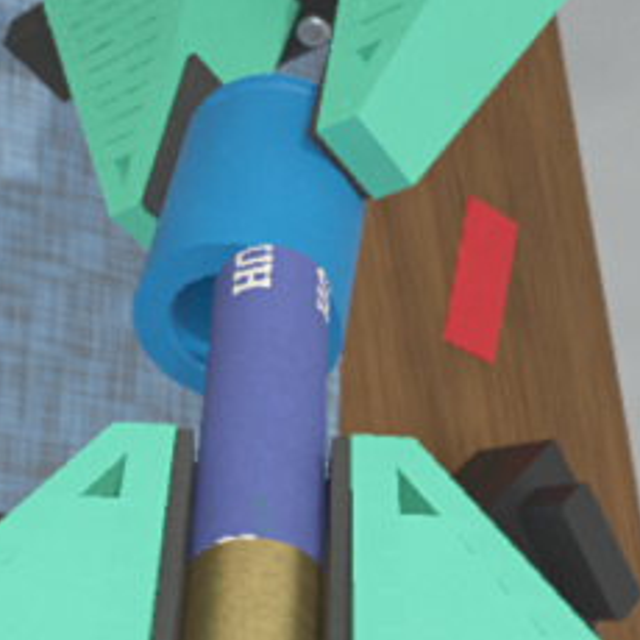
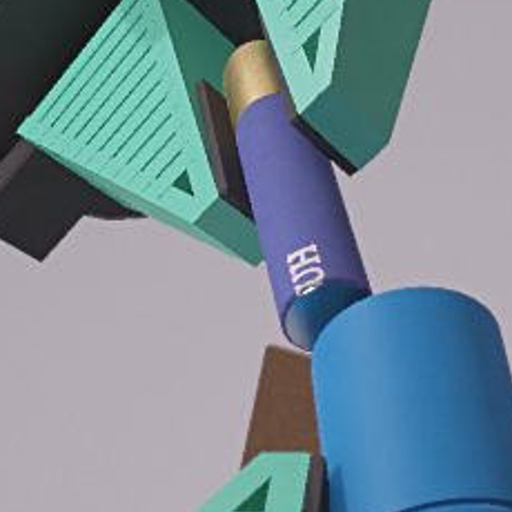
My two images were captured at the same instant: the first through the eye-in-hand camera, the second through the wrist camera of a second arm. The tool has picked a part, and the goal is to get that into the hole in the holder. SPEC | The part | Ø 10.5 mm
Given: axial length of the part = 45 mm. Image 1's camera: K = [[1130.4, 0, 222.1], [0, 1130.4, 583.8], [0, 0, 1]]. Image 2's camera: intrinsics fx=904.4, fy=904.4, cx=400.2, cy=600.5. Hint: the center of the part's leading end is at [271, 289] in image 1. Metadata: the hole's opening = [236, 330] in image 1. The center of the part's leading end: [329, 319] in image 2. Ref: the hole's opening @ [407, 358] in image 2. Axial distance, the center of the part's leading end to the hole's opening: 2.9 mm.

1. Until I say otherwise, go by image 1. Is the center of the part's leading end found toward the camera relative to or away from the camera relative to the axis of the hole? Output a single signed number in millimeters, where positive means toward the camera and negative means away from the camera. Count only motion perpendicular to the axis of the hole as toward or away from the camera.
9
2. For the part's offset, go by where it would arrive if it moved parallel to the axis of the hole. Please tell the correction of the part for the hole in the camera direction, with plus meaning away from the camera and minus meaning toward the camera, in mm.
+9 mm
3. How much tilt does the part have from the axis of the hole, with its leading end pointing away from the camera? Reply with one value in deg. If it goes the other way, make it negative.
1
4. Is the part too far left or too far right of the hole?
right
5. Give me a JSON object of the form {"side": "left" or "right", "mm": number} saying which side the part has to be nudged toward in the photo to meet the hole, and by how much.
{"side": "left", "mm": 2}
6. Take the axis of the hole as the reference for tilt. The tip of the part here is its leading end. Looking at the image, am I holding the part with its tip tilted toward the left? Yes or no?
Yes
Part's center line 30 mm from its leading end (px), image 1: [256, 553]
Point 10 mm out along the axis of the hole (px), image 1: [218, 403]
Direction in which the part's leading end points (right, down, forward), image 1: [0.06, -0.82, 0.56]
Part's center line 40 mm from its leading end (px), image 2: [268, 98]
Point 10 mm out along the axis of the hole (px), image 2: [394, 290]
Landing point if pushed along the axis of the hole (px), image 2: [332, 340]
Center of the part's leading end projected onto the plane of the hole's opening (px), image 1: [276, 269]
